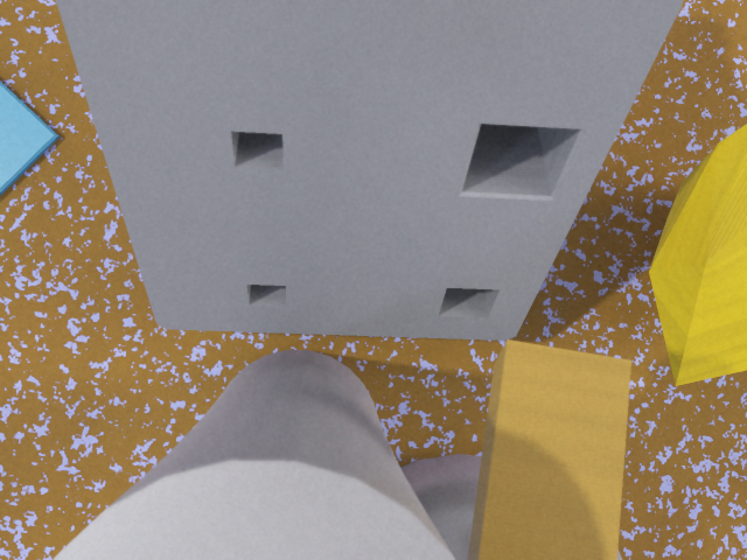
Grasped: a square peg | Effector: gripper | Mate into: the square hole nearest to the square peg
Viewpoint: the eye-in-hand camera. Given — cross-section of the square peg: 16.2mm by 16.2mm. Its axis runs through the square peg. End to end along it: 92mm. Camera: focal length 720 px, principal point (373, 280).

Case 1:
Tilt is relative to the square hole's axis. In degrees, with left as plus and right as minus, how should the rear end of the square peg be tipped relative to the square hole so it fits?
-15°

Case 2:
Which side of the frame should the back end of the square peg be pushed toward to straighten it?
Right

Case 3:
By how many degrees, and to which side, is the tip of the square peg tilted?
15° to the right

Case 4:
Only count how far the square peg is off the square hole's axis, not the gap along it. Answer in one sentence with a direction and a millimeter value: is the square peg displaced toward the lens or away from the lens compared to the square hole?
It is displaced 0.7 mm away from the lens.

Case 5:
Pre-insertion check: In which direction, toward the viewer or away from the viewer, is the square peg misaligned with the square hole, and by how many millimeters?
Away from the viewer, 0.7 mm

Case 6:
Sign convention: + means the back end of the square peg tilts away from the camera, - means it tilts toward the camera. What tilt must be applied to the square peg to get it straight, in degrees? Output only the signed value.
-12
